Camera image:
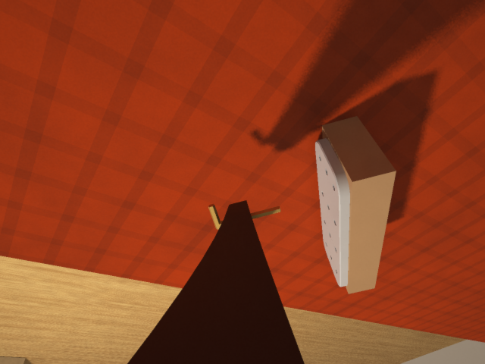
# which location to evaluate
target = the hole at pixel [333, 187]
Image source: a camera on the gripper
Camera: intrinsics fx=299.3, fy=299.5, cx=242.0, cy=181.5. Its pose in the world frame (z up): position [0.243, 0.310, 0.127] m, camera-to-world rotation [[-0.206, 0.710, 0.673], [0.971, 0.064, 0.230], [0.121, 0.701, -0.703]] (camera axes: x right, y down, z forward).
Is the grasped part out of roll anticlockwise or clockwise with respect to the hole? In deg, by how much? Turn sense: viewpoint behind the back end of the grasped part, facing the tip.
Hard to tell from this view: somewhere between 36 degrees clockwise and 31 degrees anticlockwise. I'd look again from closer, or from another side.
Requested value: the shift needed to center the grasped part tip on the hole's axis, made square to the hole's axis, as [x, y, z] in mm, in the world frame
[-1.1, -0.5, -3.8]
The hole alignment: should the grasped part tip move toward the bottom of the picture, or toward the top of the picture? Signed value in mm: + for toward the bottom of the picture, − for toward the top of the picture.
-3.8
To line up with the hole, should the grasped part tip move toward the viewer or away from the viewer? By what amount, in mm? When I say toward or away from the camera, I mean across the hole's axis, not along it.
Hard to tell from this view: probably between 4.0 mm toward and 6.0 mm away. I'd look again from closer, or from another side.
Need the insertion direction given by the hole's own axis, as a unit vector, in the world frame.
[-0.43, 0.90, 0.00]
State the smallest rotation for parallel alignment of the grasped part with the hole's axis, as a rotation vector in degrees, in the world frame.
[0, 0, 0]
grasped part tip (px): [280, 208]
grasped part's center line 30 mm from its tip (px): [220, 224]
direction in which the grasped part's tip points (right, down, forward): [0.96, -0.26, -0.08]
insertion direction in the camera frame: [0.96, -0.25, -0.08]
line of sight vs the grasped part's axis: 89 degrees
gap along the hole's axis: 27.3 mm
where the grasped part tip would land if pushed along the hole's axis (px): [336, 194]
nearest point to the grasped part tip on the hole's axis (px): [278, 201]
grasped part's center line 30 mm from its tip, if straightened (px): [220, 223]
